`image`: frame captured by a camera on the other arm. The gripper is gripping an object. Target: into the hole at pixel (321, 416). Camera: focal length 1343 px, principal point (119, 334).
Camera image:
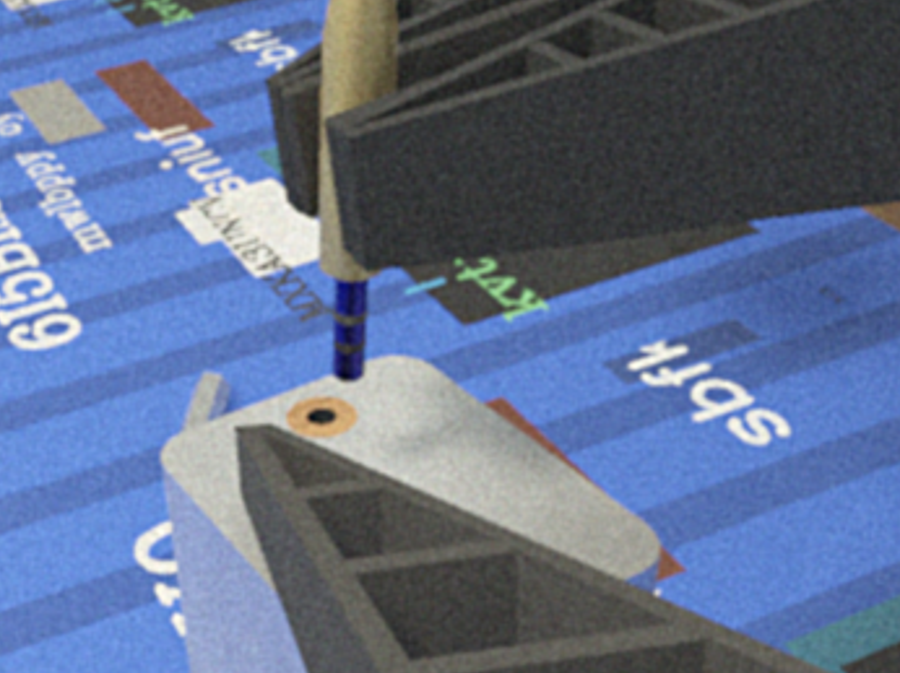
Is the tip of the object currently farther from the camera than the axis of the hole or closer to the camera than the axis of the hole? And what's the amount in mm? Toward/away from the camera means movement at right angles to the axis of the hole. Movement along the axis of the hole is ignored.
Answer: closer, 10 mm
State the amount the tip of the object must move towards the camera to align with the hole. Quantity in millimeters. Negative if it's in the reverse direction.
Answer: -10
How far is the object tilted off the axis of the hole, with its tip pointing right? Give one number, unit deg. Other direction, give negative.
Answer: -4
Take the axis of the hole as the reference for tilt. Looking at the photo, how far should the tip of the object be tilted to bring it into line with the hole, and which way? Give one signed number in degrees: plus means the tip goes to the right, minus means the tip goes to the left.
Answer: 4°
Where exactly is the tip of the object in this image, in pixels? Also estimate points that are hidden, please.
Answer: (348, 376)
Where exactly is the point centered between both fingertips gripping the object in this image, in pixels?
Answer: (314, 172)
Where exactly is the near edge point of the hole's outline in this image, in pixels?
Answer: (322, 425)
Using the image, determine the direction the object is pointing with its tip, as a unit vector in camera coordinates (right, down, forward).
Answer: [0.06, 0.84, 0.53]
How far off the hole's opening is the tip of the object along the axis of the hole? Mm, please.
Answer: 13 mm
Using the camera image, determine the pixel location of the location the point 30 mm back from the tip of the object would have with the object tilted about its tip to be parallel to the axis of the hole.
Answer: (336, 118)
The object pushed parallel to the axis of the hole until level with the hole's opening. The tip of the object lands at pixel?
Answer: (352, 469)
